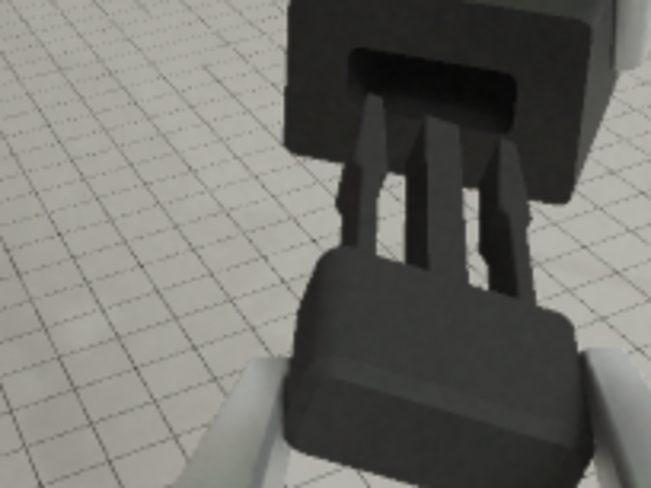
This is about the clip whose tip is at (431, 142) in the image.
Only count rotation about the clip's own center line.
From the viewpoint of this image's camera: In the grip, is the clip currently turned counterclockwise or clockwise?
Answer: Clockwise
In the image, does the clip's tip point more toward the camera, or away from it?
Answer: Away
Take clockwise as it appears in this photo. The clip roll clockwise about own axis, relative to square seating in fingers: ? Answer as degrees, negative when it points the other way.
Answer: 22
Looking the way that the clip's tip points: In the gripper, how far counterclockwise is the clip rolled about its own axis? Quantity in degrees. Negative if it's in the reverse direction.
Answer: -22
